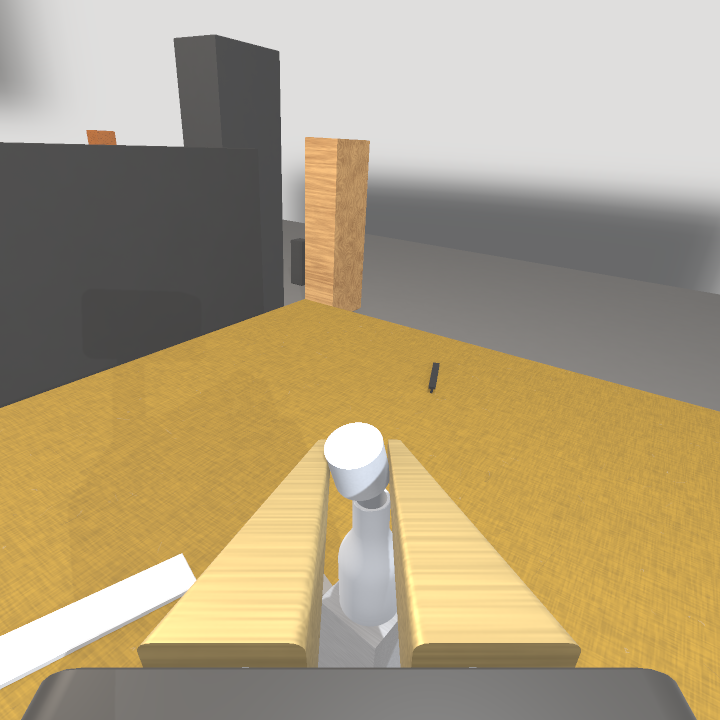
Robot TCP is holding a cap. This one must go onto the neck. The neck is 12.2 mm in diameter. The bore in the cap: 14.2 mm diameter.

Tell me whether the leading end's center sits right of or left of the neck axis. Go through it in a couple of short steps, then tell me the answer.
Leading end at (362, 477), neck at (371, 497)
Gap along the axis ≈ 12.3 mm
Pushed straight on, it lands at (362, 507)
Its miss has a component of 8.9 px left
Scale that way ≈ 3.19 px/mm
Offset = 8.9 / 3.19 = 2.8 mm
Answer: left
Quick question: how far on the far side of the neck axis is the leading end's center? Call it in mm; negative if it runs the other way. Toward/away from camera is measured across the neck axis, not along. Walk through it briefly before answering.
Leading end at (362, 477), neck at (371, 497)
Gap along the axis ≈ 12.3 mm
Pushed straight on, it lands at (362, 507)
Its miss has a component of 10.4 px closer to the camera
Scale that way ≈ 2.38 px/mm
Offset = 10.4 / 2.38 = 4.4 mm
Answer: -4.4
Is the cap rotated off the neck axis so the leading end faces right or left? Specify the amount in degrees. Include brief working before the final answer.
Leading end at (362, 477)
10 mm back along its center line: (356, 455)
If it were straight, that would be at (362, 450)
The difference has a component of 6.3 px left
At about 3.51 px/mm, that's 6.3 / 3.51 = 1.8 mm
Its tail end leans asin(1.8 / 10) = 10° that way, so its leading end points right
Answer: right, 10°
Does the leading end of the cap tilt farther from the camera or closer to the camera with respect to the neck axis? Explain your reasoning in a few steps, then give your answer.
Leading end at (362, 477)
10 mm back along its center line: (356, 455)
If it were straight, that would be at (362, 450)
The difference has a component of 4.0 px closer to the camera
At about 2.3 px/mm, that's 4.0 / 2.3 = 1.7 mm
Its tail end leans asin(1.7 / 10) = 10° that way, so its leading end points farther from the camera
Answer: farther
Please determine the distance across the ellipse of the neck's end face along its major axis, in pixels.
38 px
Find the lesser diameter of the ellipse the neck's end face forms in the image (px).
28 px
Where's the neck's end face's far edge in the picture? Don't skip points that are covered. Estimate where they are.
(371, 483)
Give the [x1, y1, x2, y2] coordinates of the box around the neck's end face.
[352, 483, 390, 511]
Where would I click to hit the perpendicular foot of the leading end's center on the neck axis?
(372, 467)
